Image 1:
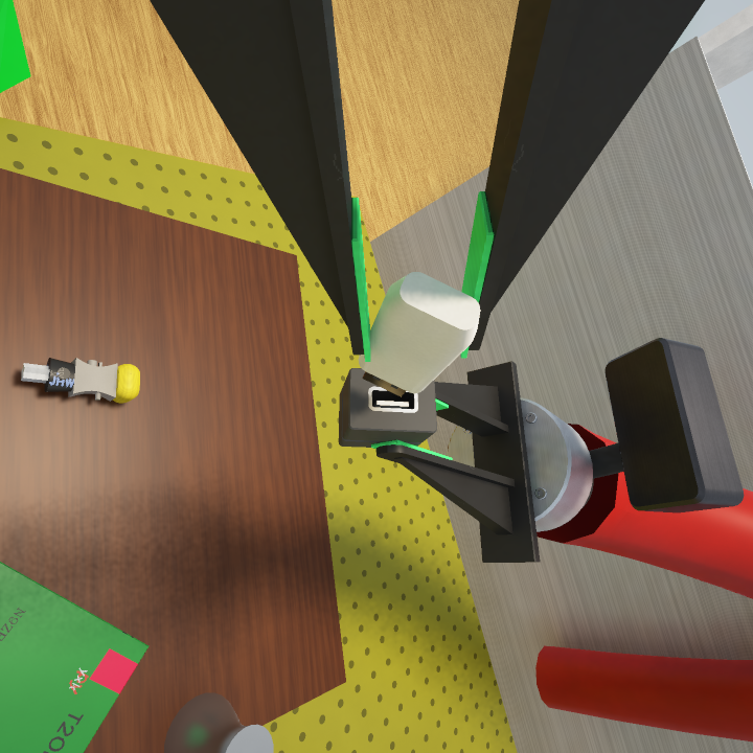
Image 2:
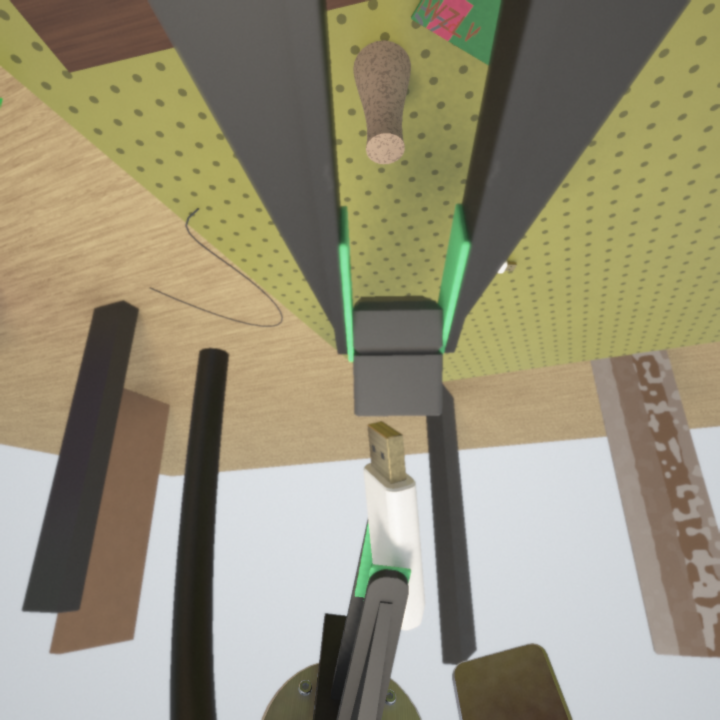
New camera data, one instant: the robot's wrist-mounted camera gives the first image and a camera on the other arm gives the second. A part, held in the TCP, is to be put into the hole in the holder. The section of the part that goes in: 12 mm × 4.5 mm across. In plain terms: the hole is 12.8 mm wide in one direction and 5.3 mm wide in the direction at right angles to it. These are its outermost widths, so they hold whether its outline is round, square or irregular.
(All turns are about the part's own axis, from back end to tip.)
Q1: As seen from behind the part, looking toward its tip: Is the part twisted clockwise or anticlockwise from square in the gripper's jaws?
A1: Clockwise

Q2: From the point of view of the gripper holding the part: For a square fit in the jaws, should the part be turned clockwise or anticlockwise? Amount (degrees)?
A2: Anticlockwise, 25.4 degrees

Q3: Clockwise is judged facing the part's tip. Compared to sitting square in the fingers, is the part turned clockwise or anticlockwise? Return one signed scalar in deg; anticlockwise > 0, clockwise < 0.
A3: 25.4
